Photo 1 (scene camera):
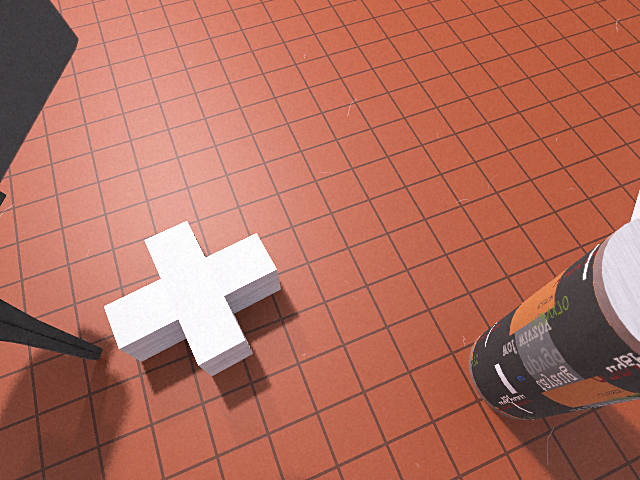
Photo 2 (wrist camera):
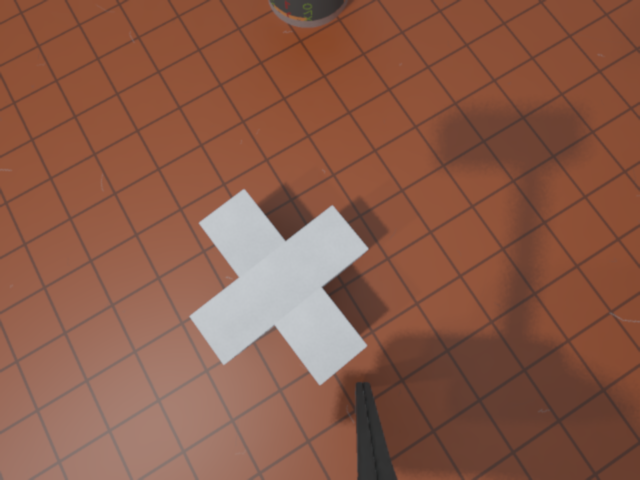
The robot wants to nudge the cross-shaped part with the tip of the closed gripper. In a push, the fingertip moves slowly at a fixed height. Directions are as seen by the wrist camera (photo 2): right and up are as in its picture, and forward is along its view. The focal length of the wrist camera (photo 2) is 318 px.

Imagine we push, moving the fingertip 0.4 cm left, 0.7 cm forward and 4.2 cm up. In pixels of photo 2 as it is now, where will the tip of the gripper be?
(353, 302)

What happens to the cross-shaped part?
It slides, and turns counterclockwise by about 20° (seen from above).
